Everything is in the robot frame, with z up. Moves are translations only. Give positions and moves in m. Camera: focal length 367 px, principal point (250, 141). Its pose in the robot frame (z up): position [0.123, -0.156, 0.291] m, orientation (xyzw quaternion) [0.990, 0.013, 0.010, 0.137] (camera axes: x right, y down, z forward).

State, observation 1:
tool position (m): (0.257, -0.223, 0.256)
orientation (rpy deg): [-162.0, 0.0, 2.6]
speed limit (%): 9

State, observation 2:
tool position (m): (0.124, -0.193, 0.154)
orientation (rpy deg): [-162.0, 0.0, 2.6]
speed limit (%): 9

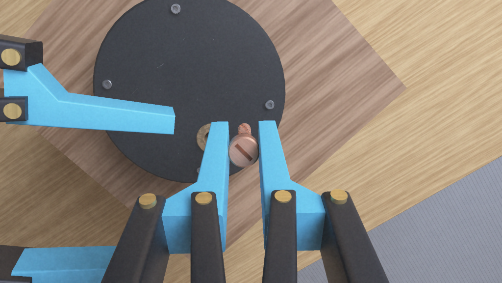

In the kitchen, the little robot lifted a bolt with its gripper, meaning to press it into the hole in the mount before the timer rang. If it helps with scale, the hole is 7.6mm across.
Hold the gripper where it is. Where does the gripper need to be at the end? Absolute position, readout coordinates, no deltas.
(0.124, -0.193, 0.154)
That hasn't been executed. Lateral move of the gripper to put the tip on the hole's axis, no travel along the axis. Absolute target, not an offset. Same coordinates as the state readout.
(0.107, -0.202, 0.154)
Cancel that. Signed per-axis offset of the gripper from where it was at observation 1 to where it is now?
(-0.133, 0.030, -0.102)
